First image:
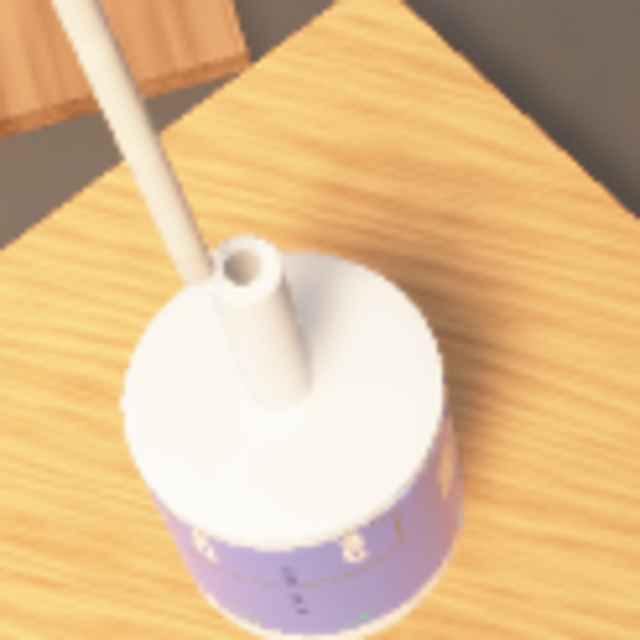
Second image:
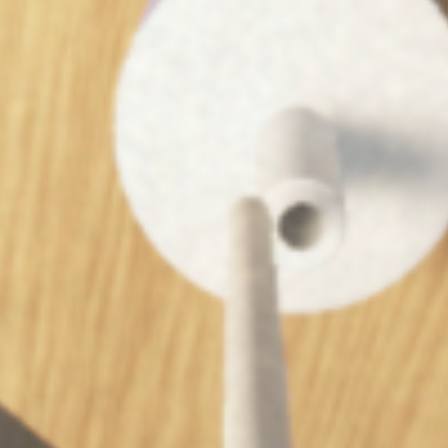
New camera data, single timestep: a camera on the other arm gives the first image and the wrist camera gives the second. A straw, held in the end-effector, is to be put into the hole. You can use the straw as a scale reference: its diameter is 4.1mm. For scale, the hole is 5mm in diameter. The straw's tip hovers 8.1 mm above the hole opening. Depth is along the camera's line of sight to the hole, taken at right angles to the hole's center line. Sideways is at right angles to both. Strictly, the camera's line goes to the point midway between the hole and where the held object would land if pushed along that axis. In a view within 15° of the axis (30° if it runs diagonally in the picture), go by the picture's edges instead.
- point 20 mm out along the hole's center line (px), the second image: (304, 296)
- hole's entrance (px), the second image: (300, 227)
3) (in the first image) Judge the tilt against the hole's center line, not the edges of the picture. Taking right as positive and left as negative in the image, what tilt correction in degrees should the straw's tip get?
-2°
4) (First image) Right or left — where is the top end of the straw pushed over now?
It is pushed over to the left.
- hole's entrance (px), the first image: (243, 267)
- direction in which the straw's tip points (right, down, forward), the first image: [0.04, 0.46, 0.89]
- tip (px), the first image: (197, 270)
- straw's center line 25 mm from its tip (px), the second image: (253, 294)
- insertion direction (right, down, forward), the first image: [-0.01, 0.44, 0.90]
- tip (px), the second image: (250, 217)
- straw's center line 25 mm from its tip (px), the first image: (145, 153)
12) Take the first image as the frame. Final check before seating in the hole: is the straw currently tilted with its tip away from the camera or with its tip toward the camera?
It is tilted with its tip 2° toward the camera.
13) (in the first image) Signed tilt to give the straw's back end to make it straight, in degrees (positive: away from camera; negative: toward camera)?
-2°
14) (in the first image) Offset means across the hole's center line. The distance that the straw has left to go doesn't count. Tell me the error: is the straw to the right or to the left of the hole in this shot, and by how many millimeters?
To the left, 5 millimeters
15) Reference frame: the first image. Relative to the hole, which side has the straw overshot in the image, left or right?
Left
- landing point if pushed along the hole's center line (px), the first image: (209, 302)
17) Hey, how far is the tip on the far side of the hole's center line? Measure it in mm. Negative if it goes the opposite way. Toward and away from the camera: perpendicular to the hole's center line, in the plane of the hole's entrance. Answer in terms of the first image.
-3
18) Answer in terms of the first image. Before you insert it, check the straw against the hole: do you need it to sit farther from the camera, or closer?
Farther
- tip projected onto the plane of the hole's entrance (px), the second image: (251, 192)
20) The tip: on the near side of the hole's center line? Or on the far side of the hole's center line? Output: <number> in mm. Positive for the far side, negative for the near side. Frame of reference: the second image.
-3
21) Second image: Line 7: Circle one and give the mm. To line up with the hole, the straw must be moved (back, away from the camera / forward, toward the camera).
Back, away from the camera, 3 mm
